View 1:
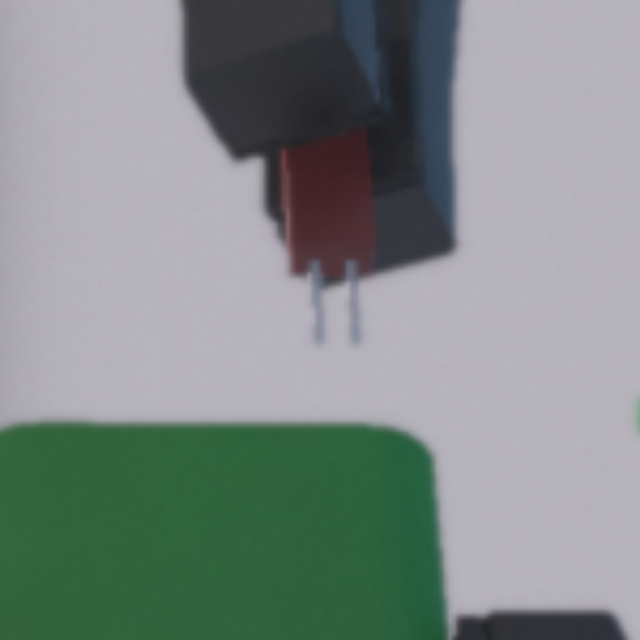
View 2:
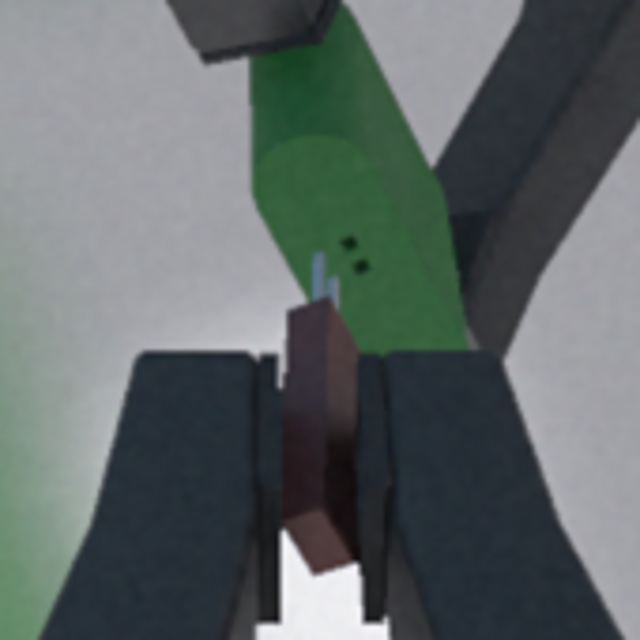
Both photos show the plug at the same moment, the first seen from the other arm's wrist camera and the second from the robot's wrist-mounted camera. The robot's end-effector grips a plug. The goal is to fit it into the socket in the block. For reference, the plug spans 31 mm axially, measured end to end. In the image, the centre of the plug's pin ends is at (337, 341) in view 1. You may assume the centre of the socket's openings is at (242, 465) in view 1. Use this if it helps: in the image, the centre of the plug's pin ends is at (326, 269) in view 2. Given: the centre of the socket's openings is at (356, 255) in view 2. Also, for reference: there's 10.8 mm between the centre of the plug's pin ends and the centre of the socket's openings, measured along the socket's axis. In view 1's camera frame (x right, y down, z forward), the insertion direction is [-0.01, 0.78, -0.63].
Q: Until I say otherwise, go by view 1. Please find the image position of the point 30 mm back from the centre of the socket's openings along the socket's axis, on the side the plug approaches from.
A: (234, 138)
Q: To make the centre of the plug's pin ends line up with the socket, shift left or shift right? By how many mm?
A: 7 mm left
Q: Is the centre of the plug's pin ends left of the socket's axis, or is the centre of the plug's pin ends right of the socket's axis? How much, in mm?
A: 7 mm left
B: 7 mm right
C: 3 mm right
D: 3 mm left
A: B
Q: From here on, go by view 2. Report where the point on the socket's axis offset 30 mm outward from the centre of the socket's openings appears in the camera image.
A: (378, 490)
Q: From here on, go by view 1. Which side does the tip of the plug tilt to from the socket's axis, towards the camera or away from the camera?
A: towards
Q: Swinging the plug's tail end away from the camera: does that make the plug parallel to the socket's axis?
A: no
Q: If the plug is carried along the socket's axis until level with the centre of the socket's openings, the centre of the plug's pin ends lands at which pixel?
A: (344, 467)
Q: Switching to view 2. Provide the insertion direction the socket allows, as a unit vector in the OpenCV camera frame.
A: [-0.02, -0.50, 0.87]
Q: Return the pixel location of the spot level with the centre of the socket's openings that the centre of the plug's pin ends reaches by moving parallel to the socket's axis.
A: (321, 194)
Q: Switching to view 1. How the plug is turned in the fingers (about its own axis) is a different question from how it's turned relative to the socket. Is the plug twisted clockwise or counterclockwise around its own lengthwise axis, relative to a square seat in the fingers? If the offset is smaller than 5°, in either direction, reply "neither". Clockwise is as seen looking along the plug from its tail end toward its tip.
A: counterclockwise
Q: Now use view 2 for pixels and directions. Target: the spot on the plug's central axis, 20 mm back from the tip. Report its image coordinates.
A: (321, 438)
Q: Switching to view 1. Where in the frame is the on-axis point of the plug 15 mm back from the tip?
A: (327, 192)
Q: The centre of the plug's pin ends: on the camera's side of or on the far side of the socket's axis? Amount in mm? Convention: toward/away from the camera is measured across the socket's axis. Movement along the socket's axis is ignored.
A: 1 mm to the far side
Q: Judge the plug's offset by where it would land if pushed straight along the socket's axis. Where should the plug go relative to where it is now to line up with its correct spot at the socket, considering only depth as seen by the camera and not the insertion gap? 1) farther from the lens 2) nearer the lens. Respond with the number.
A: 2
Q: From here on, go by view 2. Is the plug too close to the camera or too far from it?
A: Too close
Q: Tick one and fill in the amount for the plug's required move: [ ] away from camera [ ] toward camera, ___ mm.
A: Away from camera, 6 mm
